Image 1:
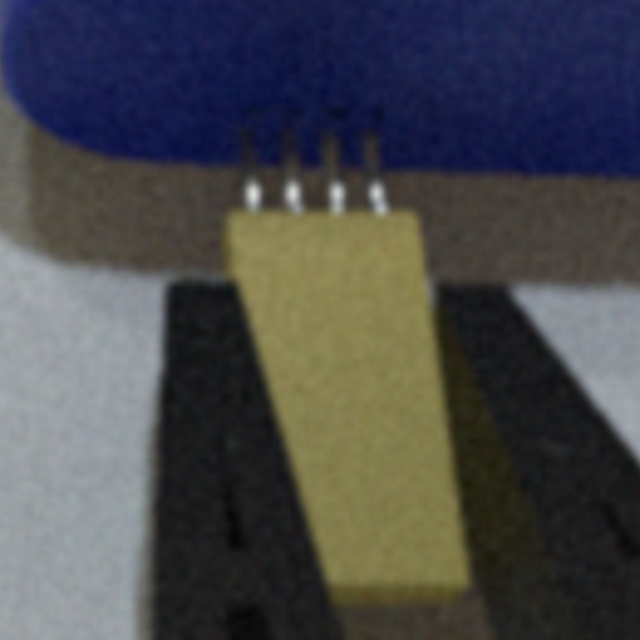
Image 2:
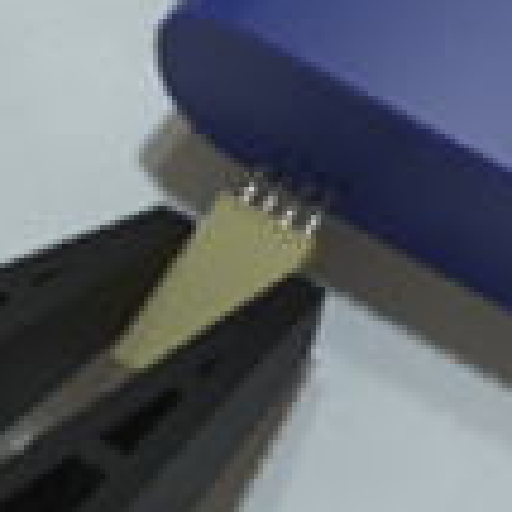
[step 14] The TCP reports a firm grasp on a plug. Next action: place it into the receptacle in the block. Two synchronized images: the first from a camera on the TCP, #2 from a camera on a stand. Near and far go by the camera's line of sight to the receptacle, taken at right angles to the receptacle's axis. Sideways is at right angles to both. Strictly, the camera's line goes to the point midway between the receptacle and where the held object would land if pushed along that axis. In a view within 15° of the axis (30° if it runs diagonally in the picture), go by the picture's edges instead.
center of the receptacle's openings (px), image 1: [315, 114]
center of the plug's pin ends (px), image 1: [306, 131]
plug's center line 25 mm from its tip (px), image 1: [358, 565]
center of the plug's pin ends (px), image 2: [302, 177]
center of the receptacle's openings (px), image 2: [314, 172]
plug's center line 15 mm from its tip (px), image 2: [223, 295]
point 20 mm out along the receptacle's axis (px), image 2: [203, 313]
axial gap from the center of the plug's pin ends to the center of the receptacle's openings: 1.2 mm
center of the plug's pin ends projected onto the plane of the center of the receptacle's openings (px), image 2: [308, 168]
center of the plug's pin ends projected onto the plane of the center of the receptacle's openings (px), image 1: [304, 113]
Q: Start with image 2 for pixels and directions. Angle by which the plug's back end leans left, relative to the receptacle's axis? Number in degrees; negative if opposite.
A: -4
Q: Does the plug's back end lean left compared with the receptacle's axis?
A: no
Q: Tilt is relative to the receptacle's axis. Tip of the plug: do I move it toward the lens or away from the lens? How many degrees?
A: Away from the lens, 9°
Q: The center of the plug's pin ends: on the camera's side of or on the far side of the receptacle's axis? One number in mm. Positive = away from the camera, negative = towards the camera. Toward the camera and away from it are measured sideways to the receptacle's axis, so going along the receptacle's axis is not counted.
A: 0.3
